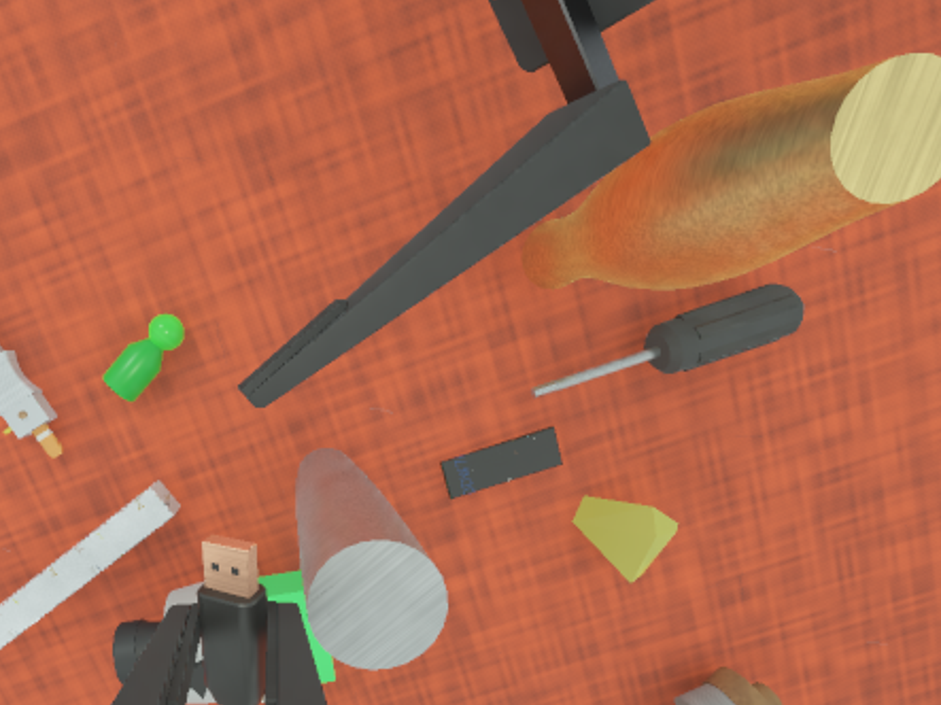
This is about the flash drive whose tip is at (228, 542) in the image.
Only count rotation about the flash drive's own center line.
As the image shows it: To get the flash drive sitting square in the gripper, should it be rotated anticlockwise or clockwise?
Anticlockwise

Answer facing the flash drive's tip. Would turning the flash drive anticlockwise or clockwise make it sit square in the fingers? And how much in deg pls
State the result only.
26° anticlockwise

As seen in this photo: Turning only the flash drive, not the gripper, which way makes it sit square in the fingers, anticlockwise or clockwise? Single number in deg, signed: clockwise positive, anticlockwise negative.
-26
